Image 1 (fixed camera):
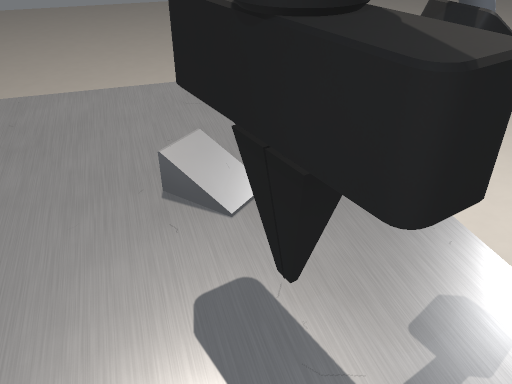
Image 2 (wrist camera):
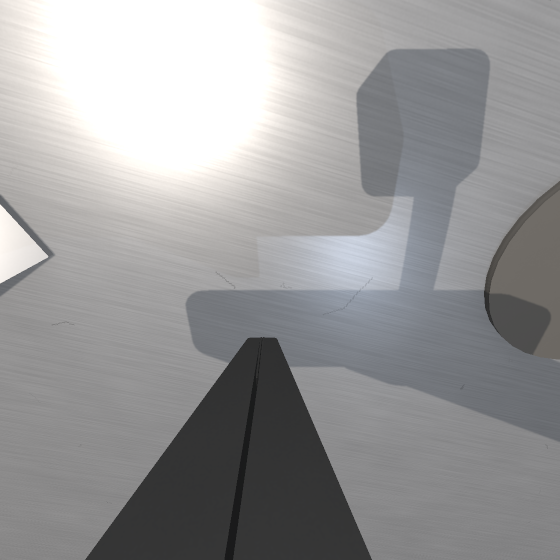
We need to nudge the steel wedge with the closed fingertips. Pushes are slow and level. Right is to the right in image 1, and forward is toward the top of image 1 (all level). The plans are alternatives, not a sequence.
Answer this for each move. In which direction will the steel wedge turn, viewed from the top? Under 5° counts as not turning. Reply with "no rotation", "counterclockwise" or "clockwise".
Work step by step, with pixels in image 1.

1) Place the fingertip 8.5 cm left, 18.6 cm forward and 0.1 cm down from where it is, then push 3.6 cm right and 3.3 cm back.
Center of mass: [204, 172]
Path: [173, 124] to [212, 142]
Looking along the push, its line passes 1.7 cm left of the center of mass.
Pushing on the left turns it clockwise.
Answer: clockwise

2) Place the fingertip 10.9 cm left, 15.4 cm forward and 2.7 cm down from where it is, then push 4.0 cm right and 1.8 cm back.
Center of mass: [204, 172]
Path: [142, 169] to [187, 181]
Looking along the push, its line passes 0.6 cm right of the center of mass.
Pushing on the right turns it counterclockwise.
Answer: counterclockwise

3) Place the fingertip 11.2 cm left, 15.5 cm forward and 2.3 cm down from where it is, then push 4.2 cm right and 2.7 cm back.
Center of mass: [204, 172]
Path: [137, 165] to [185, 182]
Looking along the push, its line passes 1.5 cm right of the center of mass.
Pushing on the right turns it counterclockwise.
Answer: counterclockwise

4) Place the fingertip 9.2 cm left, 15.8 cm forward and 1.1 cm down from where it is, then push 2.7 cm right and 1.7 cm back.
Center of mass: [204, 172]
Path: [161, 149] to [192, 160]
Looking along the push, its line passes 0.1 cm right of the center of mass.
That leaves almost no lever to turn it.
Answer: no rotation

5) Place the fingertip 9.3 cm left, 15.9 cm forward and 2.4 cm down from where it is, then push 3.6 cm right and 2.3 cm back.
Center of mass: [204, 172]
Path: [161, 163] to [203, 178]
The line of the push goes through the center of mass.
That leaves almost no lever to turn it.
Answer: no rotation

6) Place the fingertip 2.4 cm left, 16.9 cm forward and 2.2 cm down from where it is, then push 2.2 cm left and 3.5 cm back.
Center of mass: [204, 172]
Path: [245, 156] to [216, 177]
Looking along the push, its line passes 0.8 cm left of the center of mass.
Pushing on the left turns it clockwise.
Answer: clockwise

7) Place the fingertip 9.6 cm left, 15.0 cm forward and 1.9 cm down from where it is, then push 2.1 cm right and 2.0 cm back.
Center of mass: [204, 172]
Path: [155, 163] to [178, 176]
Looking along the push, its line passes 1.8 cm right of the center of mass.
Pushing on the right turns it counterclockwise.
Answer: counterclockwise

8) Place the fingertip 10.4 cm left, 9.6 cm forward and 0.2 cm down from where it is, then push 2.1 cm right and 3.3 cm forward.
Center of mass: [204, 172]
Path: [125, 180] to [165, 157]
Looking along the push, its line passes 2.0 cm left of the center of mass.
Pushing on the left turns it clockwise.
Answer: clockwise
